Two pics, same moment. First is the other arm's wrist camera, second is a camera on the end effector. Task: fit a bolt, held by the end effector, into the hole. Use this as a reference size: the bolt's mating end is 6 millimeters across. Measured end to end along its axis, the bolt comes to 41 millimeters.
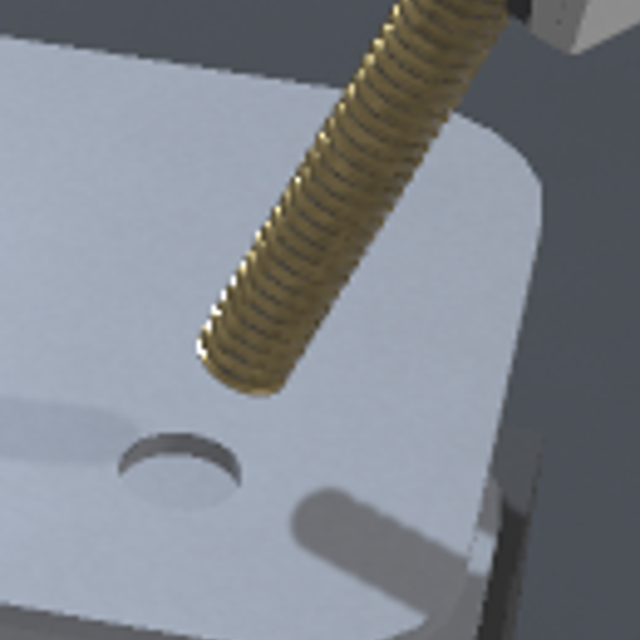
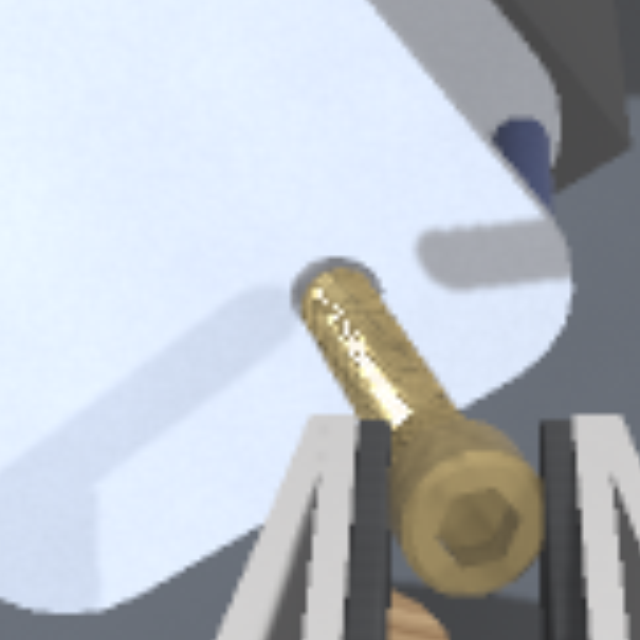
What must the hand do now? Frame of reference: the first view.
Swing the bolt's tail end 21° left, pivoting on its tip. Shift the bolt 2.8 mm left and 2.4 mm toward the camera. Then guide it straight in.
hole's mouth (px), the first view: (180, 471)
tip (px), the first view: (239, 364)
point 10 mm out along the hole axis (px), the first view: (192, 337)
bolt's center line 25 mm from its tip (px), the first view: (431, 45)
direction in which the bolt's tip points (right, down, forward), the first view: [-0.36, 0.72, 0.60]
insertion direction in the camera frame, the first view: [-0.01, 0.79, 0.61]
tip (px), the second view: (337, 304)
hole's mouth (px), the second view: (336, 296)
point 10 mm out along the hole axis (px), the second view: (330, 371)
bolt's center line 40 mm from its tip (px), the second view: (475, 522)
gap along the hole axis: 6.5 mm
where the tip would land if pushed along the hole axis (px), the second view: (341, 256)
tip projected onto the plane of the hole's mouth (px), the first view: (230, 450)
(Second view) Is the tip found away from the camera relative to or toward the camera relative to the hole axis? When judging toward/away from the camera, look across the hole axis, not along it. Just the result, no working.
toward
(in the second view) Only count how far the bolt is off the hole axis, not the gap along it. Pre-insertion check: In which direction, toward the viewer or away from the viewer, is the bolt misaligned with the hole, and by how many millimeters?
Toward the viewer, 3.7 mm
